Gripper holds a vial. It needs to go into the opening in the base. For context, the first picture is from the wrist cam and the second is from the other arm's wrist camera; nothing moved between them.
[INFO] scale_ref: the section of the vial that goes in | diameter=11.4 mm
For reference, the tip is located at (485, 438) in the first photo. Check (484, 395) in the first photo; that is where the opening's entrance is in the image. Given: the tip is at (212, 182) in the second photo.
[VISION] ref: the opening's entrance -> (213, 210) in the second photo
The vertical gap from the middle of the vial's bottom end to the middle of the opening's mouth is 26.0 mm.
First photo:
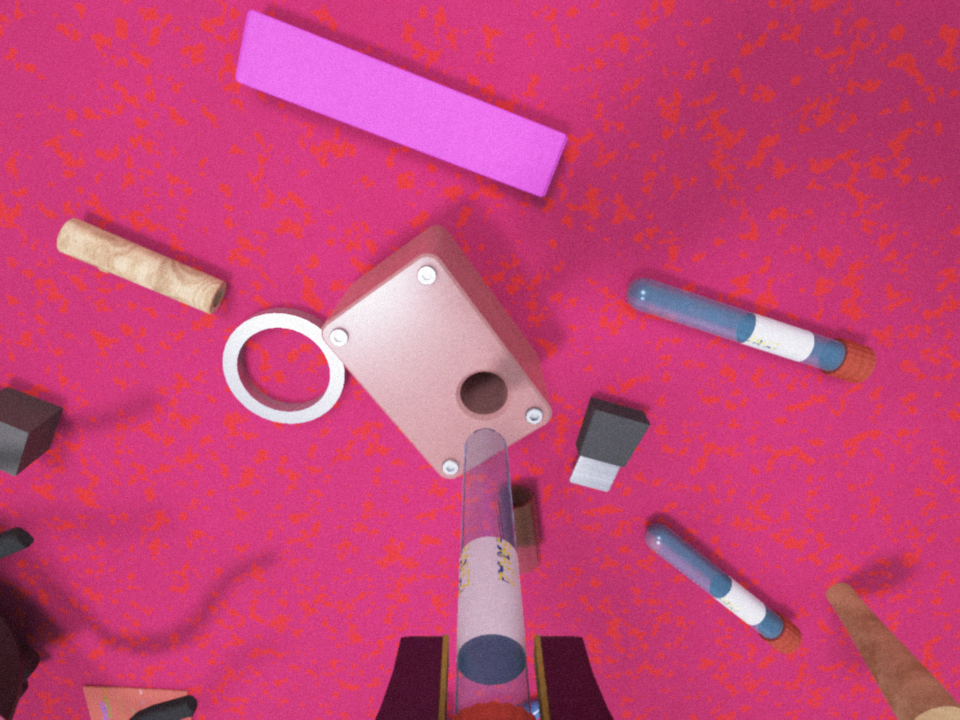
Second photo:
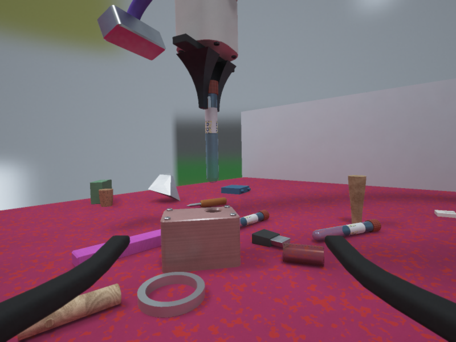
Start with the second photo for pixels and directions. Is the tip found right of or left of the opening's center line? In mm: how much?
0.0 mm

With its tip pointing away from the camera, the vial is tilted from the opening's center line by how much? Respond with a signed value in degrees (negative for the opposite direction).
0

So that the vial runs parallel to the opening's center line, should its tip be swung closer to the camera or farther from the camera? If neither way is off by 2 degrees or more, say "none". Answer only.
none

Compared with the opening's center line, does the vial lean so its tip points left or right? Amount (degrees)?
0 degrees
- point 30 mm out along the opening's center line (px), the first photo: (485, 446)
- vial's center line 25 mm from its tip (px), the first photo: (486, 495)
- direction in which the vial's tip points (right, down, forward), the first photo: [0.00, -0.39, 0.92]
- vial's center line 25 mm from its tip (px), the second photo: (212, 156)
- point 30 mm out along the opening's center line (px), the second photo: (212, 178)
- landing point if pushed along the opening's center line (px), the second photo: (213, 210)
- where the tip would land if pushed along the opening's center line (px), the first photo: (484, 395)
